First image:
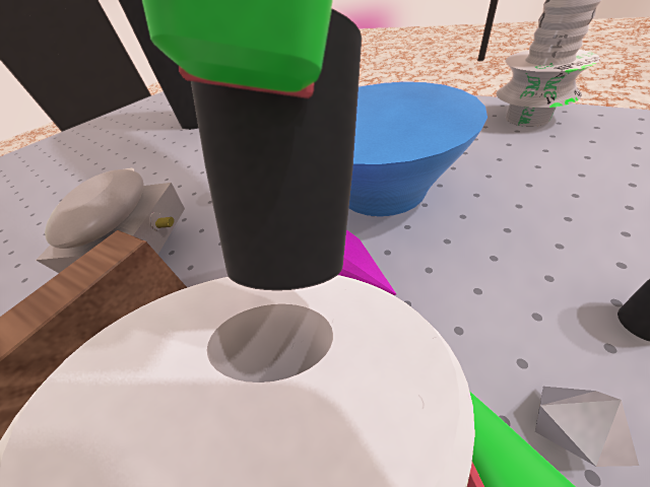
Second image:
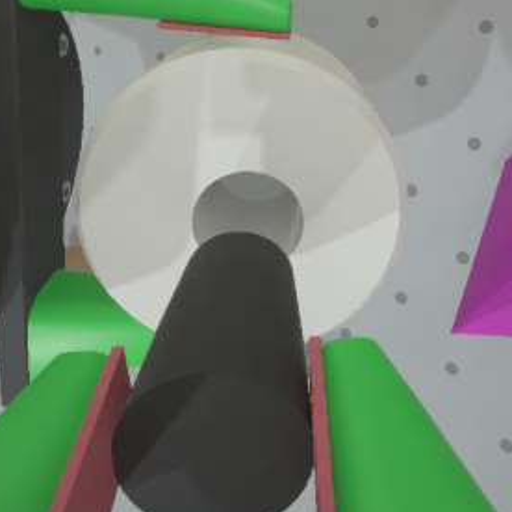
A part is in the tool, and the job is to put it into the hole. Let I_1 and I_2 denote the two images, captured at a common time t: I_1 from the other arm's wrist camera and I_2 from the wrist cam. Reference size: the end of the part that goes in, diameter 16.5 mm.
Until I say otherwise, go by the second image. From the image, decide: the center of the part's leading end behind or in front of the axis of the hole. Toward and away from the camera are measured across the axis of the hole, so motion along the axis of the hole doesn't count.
behind
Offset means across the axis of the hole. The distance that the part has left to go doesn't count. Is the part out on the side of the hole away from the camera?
Yes
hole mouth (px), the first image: (272, 334)
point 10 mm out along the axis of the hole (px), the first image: (267, 269)
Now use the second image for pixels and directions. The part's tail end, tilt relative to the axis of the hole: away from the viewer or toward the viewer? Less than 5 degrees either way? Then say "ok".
ok
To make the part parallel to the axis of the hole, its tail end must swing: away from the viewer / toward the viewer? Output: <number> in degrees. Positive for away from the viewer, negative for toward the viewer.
-0.2
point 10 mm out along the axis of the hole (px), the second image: (242, 261)
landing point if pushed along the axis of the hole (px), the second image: (245, 238)
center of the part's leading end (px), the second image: (239, 280)
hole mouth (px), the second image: (248, 223)
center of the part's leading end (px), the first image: (286, 264)
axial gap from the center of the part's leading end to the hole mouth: 10.8 mm
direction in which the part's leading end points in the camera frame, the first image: [0.00, 0.95, 0.30]
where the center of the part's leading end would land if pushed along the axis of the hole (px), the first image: (289, 335)
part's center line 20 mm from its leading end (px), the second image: (220, 410)
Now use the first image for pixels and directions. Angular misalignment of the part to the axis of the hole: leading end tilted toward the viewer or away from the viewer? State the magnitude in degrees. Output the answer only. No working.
0.0 degrees
